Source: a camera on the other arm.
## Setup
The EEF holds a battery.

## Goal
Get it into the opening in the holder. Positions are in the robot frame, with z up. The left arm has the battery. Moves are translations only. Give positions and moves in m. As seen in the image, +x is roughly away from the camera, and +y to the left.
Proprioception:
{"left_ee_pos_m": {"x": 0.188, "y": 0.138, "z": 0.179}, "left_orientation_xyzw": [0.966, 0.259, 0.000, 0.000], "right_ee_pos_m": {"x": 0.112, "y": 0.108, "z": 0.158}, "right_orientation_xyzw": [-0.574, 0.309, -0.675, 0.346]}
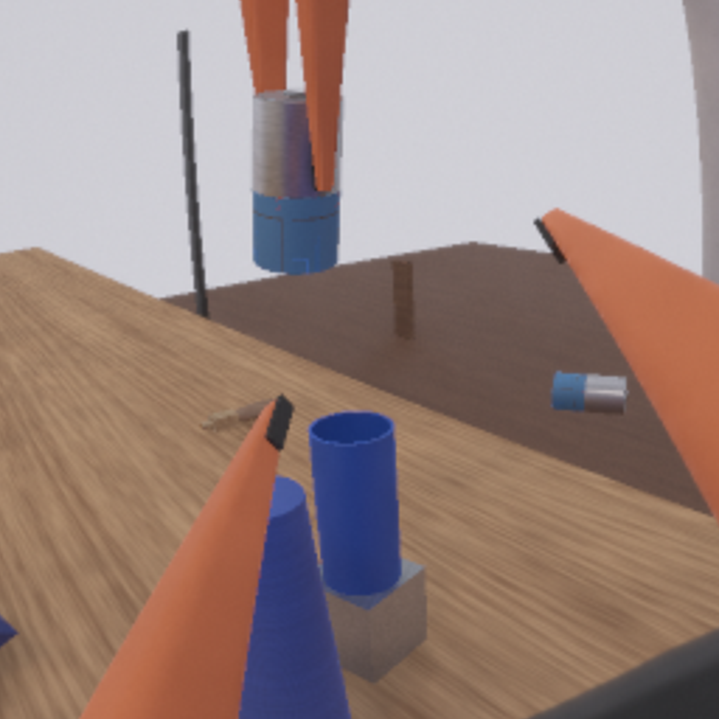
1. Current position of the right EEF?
{"x": 0.112, "y": 0.108, "z": 0.158}
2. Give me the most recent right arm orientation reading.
[-0.574, 0.309, -0.675, 0.346]
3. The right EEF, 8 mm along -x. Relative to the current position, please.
{"x": -0.008, "y": 0.000, "z": 0.000}
